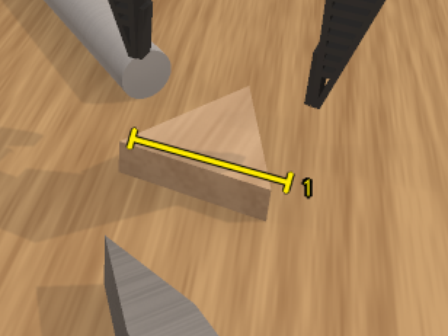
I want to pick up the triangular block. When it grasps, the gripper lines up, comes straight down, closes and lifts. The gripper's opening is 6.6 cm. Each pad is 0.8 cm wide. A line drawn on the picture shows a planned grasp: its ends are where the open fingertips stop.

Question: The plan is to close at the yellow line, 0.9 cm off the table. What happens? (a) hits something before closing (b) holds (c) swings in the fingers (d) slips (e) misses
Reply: b
